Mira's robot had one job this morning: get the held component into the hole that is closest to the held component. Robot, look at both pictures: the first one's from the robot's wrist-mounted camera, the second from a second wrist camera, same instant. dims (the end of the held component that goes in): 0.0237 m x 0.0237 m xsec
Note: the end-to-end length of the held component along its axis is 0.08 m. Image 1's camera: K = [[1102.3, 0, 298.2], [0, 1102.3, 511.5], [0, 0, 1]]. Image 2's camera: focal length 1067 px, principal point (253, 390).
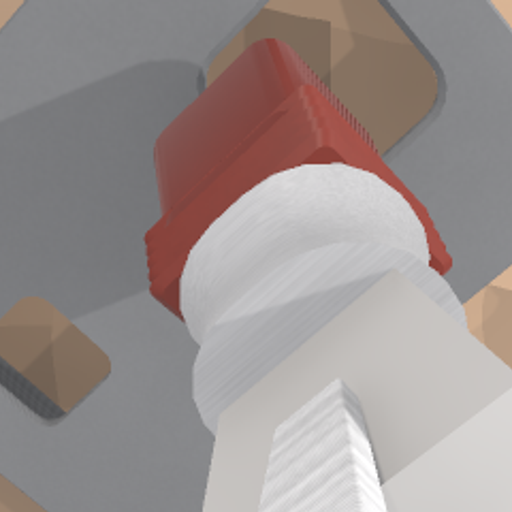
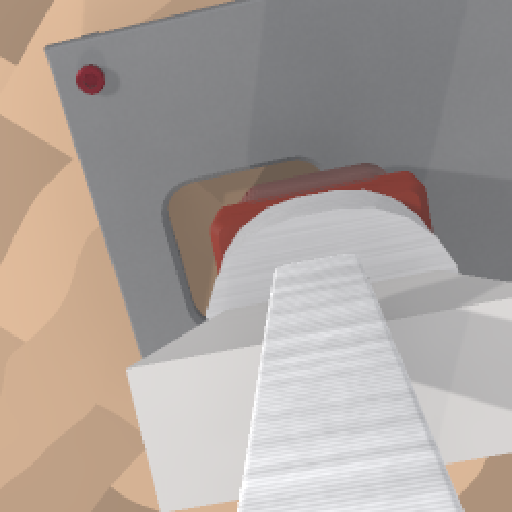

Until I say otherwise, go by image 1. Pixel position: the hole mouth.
(321, 89)
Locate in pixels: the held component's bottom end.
(264, 148)
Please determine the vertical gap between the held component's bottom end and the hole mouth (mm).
4.5
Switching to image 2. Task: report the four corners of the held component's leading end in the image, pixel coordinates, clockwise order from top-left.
(239, 190), (383, 162), (406, 304), (267, 330)
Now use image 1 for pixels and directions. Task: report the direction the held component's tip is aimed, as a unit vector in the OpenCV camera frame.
[-0.15, -0.67, 0.73]
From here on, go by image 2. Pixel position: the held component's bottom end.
(324, 248)
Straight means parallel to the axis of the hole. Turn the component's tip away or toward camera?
toward
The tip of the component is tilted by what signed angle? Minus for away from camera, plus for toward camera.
-14°
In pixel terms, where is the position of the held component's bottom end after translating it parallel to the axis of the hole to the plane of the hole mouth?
(321, 237)
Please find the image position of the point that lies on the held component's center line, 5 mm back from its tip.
(325, 253)
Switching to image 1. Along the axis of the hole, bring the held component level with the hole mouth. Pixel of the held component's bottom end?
(265, 140)
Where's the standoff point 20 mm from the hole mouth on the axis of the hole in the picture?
(321, 124)
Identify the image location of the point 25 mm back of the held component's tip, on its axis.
(291, 237)
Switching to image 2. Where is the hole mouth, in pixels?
(258, 248)
